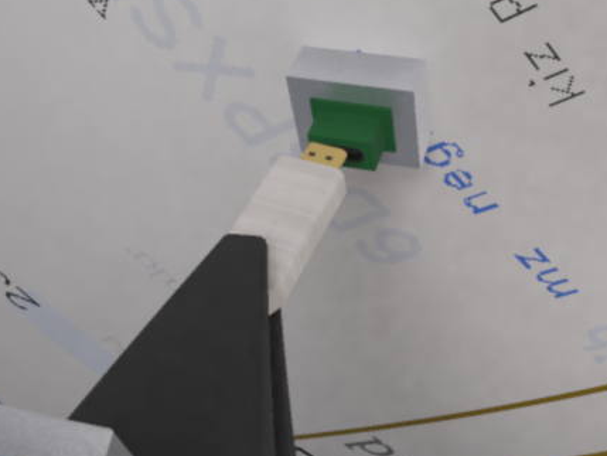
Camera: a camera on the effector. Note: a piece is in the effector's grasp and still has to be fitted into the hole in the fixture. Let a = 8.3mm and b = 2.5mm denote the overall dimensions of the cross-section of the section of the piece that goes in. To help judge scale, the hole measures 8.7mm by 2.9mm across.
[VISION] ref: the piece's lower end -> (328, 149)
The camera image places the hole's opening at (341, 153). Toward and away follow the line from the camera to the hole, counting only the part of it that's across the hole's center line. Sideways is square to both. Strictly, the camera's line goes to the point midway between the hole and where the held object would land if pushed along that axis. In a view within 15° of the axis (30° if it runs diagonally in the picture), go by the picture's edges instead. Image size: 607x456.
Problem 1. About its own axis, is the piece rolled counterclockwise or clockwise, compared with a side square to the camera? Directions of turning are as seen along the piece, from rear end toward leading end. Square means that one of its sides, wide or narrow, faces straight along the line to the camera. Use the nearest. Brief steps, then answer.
Across its leading end, its midline runs from (309, 145) to (347, 154)
Square to the camera, that would run from (310, 138) to (345, 161)
So it's rolled about 30° counterclockwise
Answer: Counterclockwise
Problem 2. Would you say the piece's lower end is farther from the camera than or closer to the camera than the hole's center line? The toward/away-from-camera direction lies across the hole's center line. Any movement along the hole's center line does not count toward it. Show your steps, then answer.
Leading end at (328, 149), hole at (341, 153)
Gap along the axis ≈ 4.7 mm
Pushed straight in, it lands at (335, 133)
Its miss has a component of 15.6 px closer to the camera
Scale that way ≈ 3.28 px/mm
Offset = 15.6 / 3.28 = 4.8 mm
Answer: Closer
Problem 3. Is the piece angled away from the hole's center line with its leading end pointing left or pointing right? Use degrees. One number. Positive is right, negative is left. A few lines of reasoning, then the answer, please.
Leading end at (328, 149)
20 mm back along its center line: (283, 221)
If it were straight, that would be at (294, 225)
The difference has a component of 12.2 px left
At about 5.56 px/mm, that's 12.2 / 5.56 = 2.2 mm
Its rear end leans asin(2.2 / 20) = 6° that way, so its leading end points right
Answer: 6
